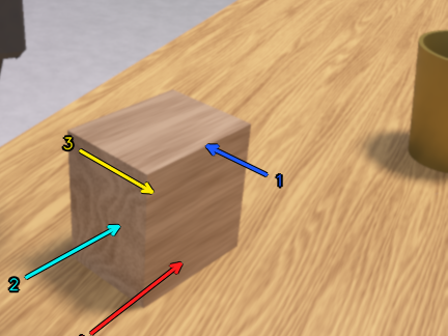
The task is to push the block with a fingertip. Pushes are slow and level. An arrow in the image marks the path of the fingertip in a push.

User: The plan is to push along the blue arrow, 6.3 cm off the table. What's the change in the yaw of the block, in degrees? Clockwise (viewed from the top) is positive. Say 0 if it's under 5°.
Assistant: -32
